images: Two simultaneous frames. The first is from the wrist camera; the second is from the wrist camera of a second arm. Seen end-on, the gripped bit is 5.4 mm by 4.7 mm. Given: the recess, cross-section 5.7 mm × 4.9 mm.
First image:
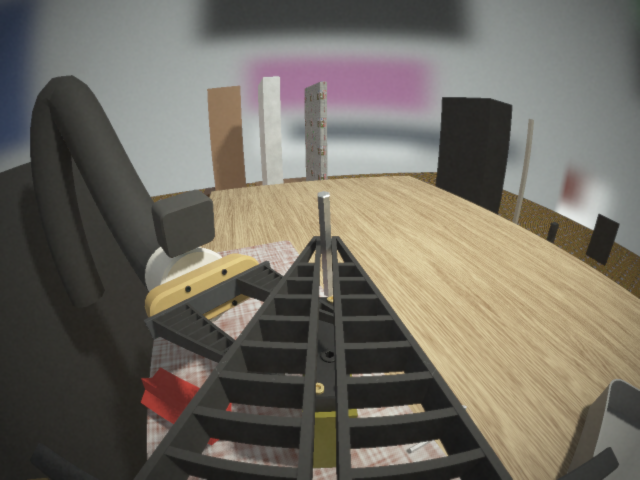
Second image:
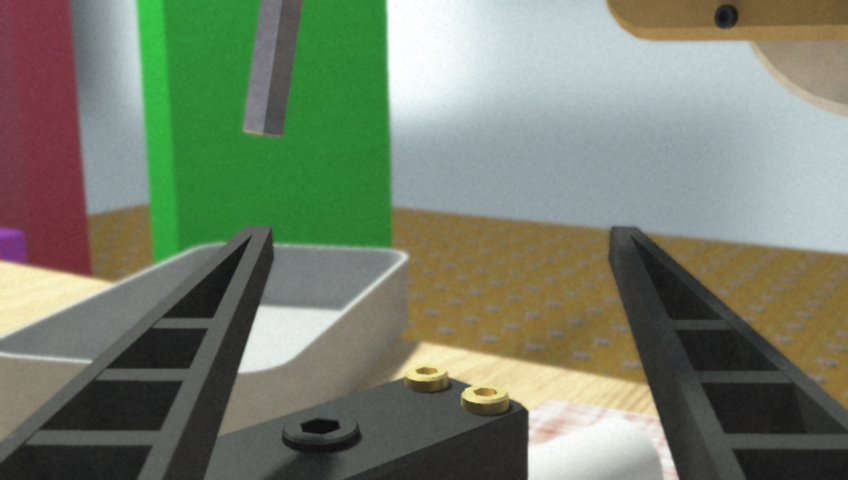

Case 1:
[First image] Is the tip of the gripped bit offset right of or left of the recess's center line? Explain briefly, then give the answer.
Tip at [328, 293], recess at [329, 354]
Gap along the axis ≈ 39.2 mm
Pushed straight in, it lands at [328, 345]
Its miss has a component of 1.7 px left
Scale that way ≈ 1.7 px/mm
Offset = 1.7 / 1.7 = 1.0 mm
So: left
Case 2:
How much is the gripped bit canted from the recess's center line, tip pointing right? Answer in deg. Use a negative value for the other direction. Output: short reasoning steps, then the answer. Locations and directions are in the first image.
Tip at [328, 293]
50 mm back along its center line: [324, 208]
If it were straight, that would be at [329, 199]
The difference has a component of 4.6 px left
At about 2.39 px/mm, that's 4.6 / 2.39 = 1.9 mm
Its back end leans asin(1.9 / 50) = 2° that way, so its tip points right
So: 2
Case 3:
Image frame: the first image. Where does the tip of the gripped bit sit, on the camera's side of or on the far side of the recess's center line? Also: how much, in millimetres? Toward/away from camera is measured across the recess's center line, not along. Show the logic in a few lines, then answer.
The first image: tip at [328, 293], recess at [329, 354]
The second image: tip at [262, 134], recess at [320, 425]
Let g be the gap along the axis, d the offset away from the first image's camera, and s the offset to the right in the first image
s ≈ -1.0 mm
In the first image it looks 31.2 mm out along the axis: 0.66 g + 0.76 d = 31.2
In the second image it looks 34.3 mm out along the axis: 0.92 g - 0.2 d + 0.33 s = 34.3
Solving: g = 39.2 mm, d = 7.0 mm
So: far side, 7.0 mm
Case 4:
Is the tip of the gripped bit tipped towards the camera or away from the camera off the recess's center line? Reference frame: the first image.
away
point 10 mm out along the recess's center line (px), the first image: [329, 342]
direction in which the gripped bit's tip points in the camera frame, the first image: [0.05, 0.81, 0.59]
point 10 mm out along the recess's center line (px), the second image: [318, 353]
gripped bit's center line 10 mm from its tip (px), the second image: [274, 50]
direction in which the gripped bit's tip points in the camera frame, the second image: [-0.16, 0.98, 0.12]
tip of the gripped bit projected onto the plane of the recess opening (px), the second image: [276, 442]
